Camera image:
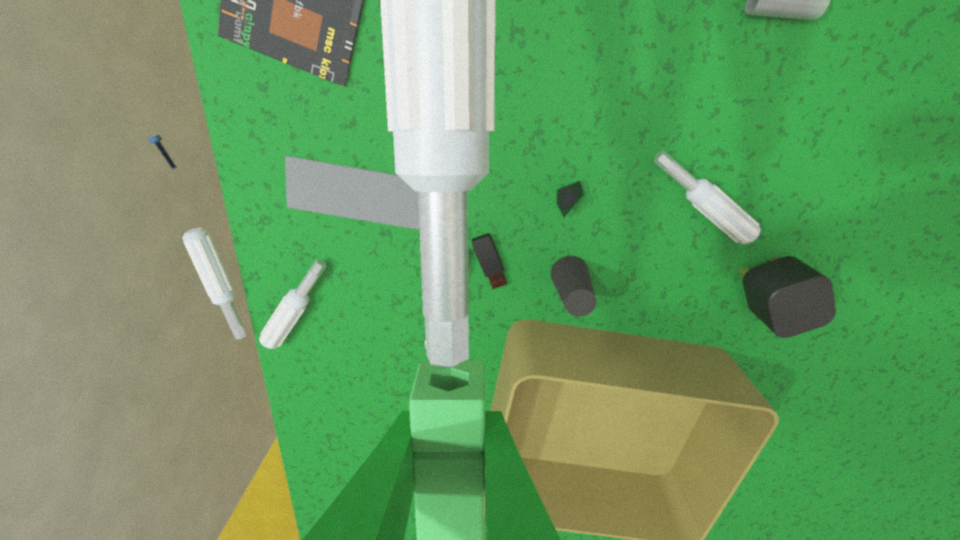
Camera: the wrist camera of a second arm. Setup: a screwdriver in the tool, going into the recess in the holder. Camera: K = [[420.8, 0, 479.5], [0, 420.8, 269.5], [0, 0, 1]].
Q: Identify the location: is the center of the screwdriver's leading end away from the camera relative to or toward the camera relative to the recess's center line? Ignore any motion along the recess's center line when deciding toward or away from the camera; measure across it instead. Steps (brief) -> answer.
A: Tip at [447, 358], recess at [449, 379]
Gap along the axis ≈ 5.8 mm
Pushed straight in, it lands at [447, 383]
Its miss has a component of 4.6 px toward the camera
Scale that way ≈ 2.57 px/mm
Offset = 4.6 / 2.57 = 1.8 mm
Final answer: Toward
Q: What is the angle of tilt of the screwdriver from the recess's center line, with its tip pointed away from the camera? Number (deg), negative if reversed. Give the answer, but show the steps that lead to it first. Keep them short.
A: If it were straight, the screwdriver would be seen about 62° from end-on
It's seen about 62° from end-on
Its tail end leans 62 - 62 = 0°
Final answer: 0
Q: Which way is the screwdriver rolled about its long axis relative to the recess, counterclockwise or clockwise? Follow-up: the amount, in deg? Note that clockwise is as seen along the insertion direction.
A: Counterclockwise, 17°
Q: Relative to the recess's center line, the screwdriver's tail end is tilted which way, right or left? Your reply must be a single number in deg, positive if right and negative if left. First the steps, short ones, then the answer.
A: Tip at [447, 358]
50 mm back along its center line: [440, 93]
If it were straight, that would be at [440, 93]
The difference has a component of 0.0 px left
At about 5.92 px/mm, that's 0.0 / 5.92 = 0.0 mm
Its tail end leans asin(0.0 / 50) = 0° that way
Final answer: 0
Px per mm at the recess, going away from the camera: 2.5
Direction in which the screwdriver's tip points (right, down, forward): [0.00, 0.96, 0.29]
